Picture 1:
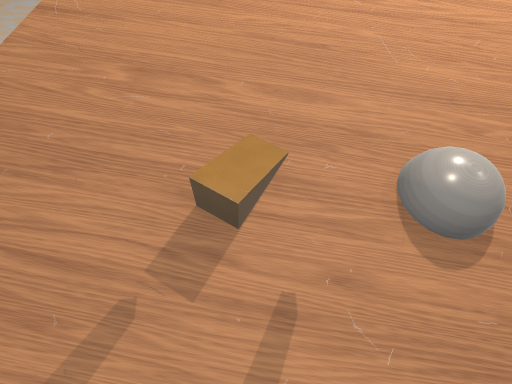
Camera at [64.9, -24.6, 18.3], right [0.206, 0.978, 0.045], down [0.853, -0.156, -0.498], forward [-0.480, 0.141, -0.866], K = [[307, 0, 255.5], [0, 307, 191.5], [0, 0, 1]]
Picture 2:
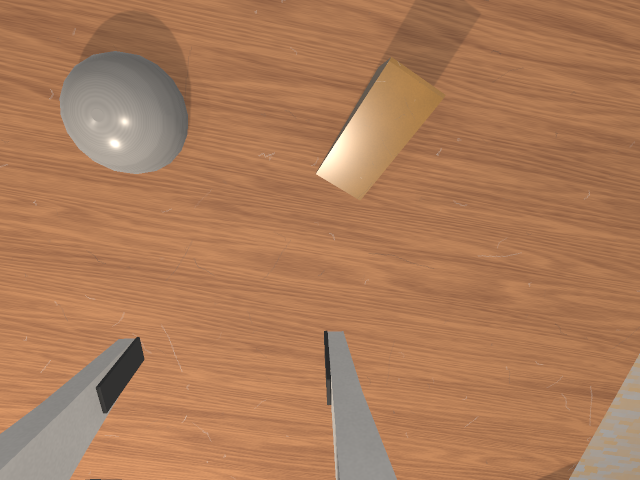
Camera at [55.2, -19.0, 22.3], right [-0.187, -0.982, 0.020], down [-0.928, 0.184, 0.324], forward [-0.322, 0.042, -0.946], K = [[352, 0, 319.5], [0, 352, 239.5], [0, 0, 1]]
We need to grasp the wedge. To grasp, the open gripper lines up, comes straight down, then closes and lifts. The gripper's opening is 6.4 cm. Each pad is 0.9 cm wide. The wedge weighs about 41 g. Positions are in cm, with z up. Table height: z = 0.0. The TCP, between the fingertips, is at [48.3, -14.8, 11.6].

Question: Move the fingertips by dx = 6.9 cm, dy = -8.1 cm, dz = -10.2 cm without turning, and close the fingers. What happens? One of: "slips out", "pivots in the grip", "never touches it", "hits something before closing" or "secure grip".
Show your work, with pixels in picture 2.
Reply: Open fingertips: [324, 106] and [439, 102]
Their height above the table: 1.4 cm
Way in: clear.
The fingers overlap it by 2.1 cm from their tips.
Width at the pads: 4.2 cm
Once gripped, the pads press on it about 10° from head-on.
Weight: about 41 g
Center of mass: [381, 122], 1.3 cm horizontally from the middle of where it's gripped
The pads can hold that.
Answer: secure grip

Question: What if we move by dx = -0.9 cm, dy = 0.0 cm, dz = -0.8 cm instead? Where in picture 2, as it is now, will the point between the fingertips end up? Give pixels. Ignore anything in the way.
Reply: [244, 351]

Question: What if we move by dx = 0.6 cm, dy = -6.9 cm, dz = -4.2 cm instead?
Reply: [398, 251]

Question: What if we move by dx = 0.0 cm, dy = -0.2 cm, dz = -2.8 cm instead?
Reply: [251, 305]

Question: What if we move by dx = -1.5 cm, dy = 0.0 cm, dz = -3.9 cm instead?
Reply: [259, 321]

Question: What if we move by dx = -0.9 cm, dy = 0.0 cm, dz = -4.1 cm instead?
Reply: [257, 308]

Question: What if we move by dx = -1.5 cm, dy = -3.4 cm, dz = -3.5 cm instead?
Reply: [330, 313]

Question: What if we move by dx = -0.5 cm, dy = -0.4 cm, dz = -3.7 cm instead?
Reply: [261, 303]
